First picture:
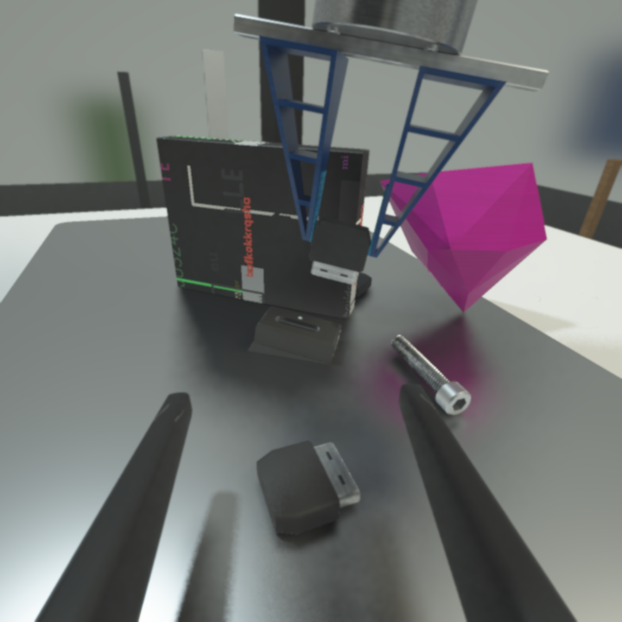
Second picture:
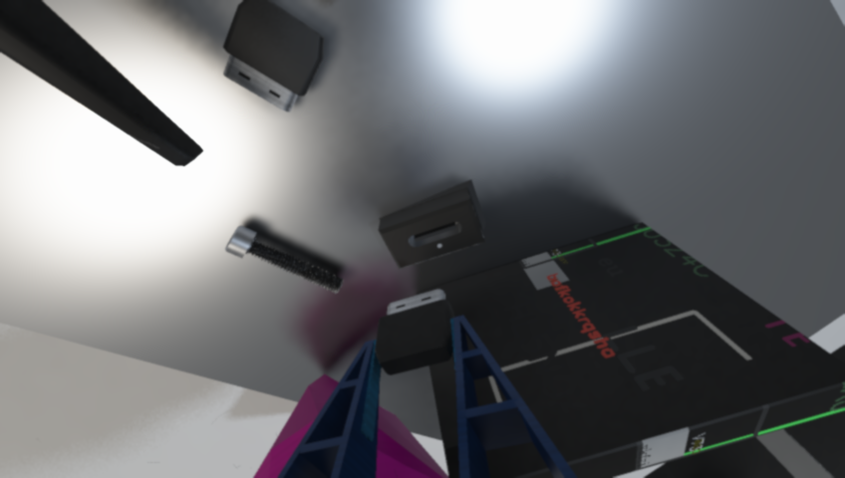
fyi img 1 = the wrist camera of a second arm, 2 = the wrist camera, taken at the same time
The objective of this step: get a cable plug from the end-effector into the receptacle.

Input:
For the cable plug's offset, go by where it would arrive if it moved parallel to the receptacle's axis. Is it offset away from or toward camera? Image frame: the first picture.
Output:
Away
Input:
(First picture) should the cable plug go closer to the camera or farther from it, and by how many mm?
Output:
closer to the camera, 8.4 mm
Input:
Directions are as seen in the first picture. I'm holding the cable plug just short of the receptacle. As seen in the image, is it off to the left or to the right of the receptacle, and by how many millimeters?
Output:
To the right, 13.5 mm
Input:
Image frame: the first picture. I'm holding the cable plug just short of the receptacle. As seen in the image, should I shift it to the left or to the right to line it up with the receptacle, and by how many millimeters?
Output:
To the left, 13.5 mm
